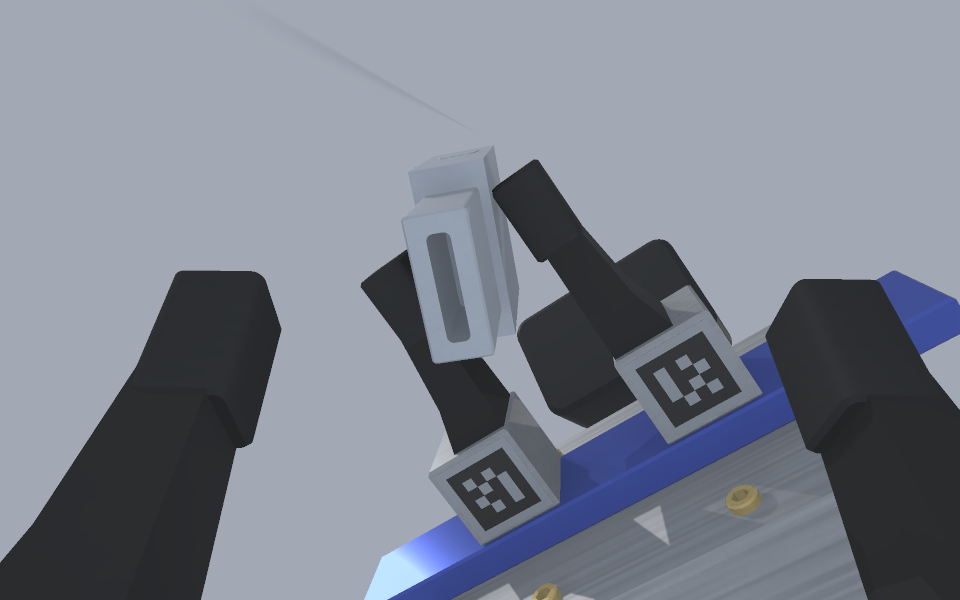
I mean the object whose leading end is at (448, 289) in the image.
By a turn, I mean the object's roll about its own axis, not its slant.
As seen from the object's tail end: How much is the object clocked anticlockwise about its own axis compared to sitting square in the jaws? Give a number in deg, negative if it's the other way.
25
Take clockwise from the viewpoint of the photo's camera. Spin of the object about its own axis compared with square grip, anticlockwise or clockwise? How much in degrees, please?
Clockwise, 25°
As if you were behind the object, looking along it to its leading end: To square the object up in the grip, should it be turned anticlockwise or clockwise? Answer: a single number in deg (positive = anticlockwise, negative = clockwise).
-25
